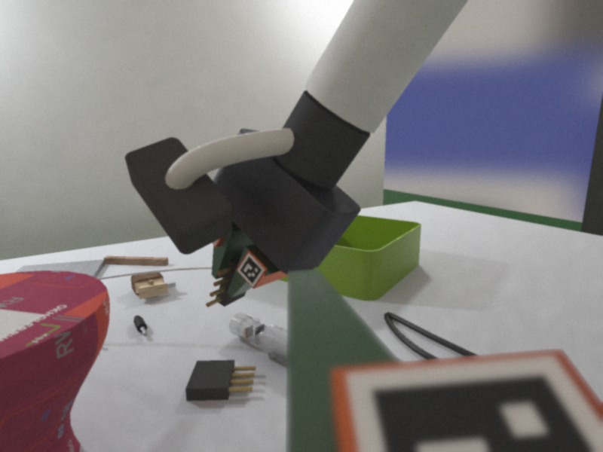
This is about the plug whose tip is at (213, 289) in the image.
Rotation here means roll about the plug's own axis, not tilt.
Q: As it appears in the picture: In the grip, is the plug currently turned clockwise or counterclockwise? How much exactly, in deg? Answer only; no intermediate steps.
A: counterclockwise, 14.2°
